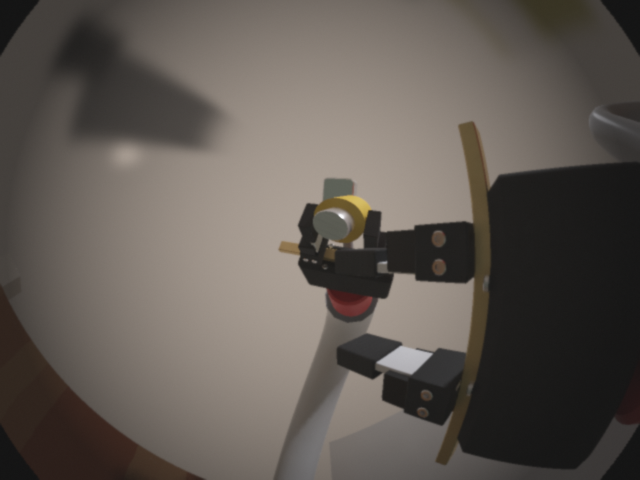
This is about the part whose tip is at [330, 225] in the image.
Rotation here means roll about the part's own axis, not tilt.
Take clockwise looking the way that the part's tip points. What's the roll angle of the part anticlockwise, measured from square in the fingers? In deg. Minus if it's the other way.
15
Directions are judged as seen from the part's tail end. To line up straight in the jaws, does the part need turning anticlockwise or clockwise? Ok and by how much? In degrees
15° clockwise
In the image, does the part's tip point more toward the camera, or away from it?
Toward
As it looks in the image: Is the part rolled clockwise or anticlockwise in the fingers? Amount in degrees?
15° clockwise
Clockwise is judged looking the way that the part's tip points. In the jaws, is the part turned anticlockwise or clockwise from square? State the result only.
Anticlockwise
